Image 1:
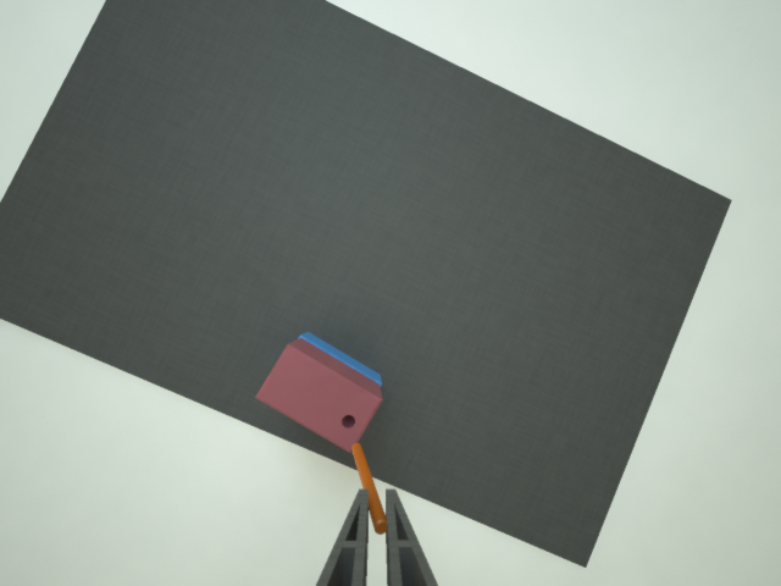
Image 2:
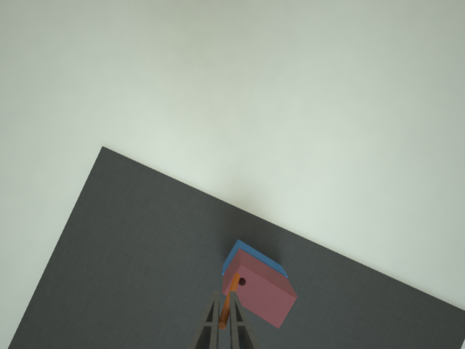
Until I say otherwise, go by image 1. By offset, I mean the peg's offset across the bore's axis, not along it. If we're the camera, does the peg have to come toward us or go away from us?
toward us

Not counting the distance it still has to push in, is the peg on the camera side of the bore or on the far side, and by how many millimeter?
On the far side, 7 mm.

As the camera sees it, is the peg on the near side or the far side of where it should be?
the far side

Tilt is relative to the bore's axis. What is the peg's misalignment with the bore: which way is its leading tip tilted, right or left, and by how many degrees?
Left, 9 degrees

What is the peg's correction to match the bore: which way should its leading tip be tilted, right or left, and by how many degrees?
Right, 9 degrees

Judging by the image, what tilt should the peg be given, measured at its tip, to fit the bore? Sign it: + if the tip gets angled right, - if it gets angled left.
9°

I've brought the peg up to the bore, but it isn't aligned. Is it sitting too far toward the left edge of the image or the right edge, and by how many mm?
The right edge, 4 mm

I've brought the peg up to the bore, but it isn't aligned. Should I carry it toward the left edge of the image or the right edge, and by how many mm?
The left edge, 4 mm

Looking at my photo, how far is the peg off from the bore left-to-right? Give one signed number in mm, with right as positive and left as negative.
+4 mm
